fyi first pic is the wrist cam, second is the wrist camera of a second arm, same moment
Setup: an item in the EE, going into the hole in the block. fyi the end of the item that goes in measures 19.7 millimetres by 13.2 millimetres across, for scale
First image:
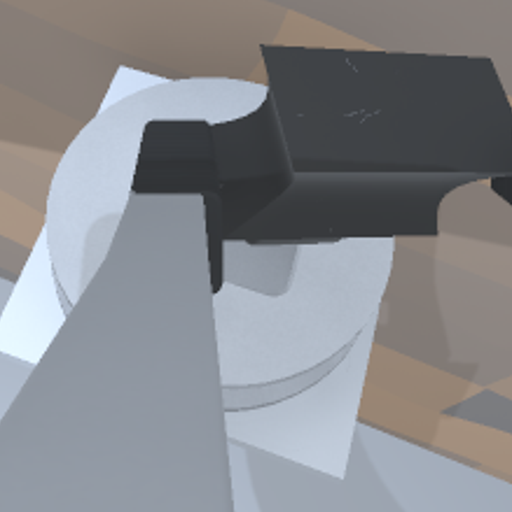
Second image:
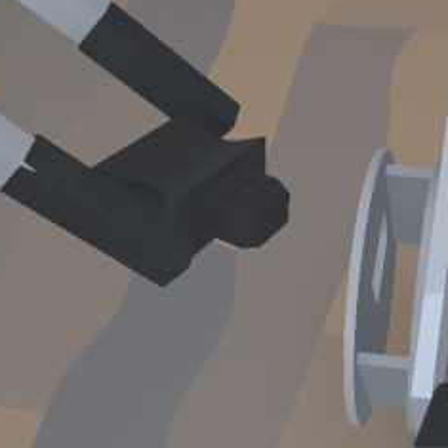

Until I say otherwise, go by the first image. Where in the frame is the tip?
(277, 217)

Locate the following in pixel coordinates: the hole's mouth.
(241, 246)

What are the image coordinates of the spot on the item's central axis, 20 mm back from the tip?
(332, 169)

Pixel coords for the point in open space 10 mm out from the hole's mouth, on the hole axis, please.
(246, 224)

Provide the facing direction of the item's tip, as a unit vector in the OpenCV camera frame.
[-0.29, 0.50, 0.81]

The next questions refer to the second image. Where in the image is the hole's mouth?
(371, 257)

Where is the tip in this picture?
(273, 219)

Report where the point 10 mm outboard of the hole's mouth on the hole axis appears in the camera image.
(335, 253)

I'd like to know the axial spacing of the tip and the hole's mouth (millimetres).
26.6

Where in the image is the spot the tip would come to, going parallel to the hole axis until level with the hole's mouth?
(372, 229)

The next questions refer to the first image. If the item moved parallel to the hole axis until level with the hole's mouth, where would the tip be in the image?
(259, 278)

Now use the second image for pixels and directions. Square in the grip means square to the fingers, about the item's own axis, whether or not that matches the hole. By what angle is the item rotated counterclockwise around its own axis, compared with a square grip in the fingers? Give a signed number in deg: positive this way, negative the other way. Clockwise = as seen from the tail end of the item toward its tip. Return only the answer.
10

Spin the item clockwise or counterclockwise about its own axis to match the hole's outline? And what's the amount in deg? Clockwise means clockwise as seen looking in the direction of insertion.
30 degrees clockwise

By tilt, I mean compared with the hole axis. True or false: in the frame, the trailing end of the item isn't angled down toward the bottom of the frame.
True

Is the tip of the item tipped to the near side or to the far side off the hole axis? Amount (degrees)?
11 degrees to the near side

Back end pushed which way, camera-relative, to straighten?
Toward the camera.

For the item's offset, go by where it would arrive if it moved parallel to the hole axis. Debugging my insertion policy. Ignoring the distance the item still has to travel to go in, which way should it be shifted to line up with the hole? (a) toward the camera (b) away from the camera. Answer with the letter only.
b

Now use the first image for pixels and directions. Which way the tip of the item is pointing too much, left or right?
It points too much to the left.

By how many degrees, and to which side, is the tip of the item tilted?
18° to the left
